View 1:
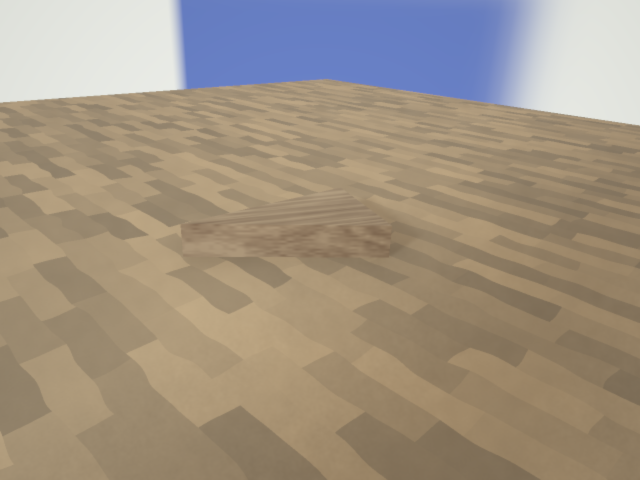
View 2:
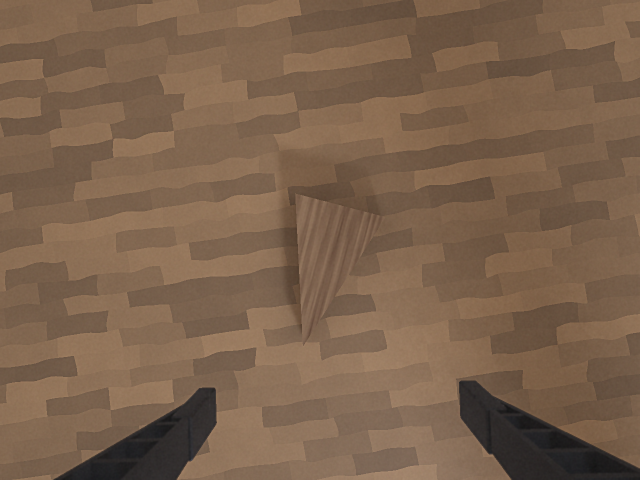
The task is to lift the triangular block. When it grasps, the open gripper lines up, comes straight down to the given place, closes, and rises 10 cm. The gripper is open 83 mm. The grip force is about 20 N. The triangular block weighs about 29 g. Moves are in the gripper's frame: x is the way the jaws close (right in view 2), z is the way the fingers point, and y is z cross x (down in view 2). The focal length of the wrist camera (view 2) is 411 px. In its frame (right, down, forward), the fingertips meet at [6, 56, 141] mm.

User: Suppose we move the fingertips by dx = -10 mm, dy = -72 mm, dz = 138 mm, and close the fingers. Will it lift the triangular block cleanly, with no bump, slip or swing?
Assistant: No.

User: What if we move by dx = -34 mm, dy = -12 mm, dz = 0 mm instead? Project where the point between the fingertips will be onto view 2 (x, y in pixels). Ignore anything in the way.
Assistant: [237, 369]

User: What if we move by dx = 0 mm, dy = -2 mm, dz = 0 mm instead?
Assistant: [336, 395]

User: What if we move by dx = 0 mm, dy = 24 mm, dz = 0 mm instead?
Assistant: [339, 473]
